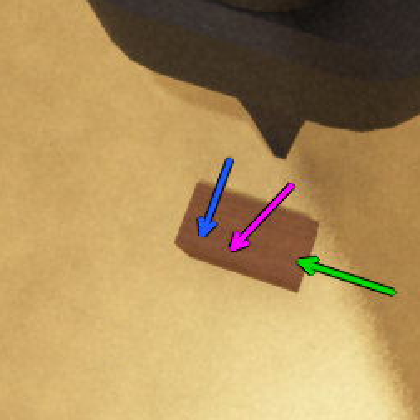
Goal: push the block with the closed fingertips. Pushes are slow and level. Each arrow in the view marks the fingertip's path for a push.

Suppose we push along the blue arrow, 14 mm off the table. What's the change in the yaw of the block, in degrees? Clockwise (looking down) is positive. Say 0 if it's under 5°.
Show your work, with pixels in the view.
The push goes from (229, 160) to (202, 234).
In the view, it goes mostly down.
The center of mass is at (250, 240).
The push's line passes left of the center of mass.
Pushing down, left of the center of mass, turns it counterclockwise.
Answer: -40
